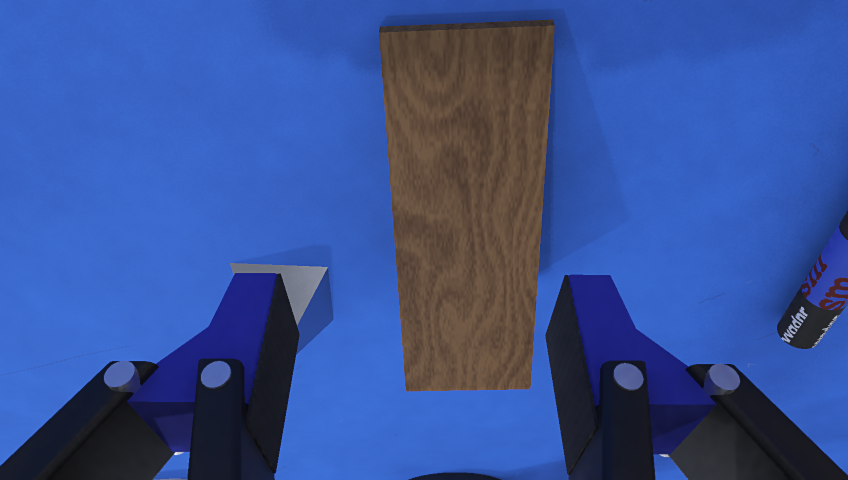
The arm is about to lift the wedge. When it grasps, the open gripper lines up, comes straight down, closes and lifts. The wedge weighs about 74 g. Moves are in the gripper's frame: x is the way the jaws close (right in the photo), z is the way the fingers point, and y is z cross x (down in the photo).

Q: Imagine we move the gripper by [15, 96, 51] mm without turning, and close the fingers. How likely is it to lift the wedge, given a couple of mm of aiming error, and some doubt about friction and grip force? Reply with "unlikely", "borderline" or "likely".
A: likely

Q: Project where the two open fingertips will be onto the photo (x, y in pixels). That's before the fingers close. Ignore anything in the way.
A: [392, 337] and [527, 337]

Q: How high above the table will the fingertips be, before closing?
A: 21 mm
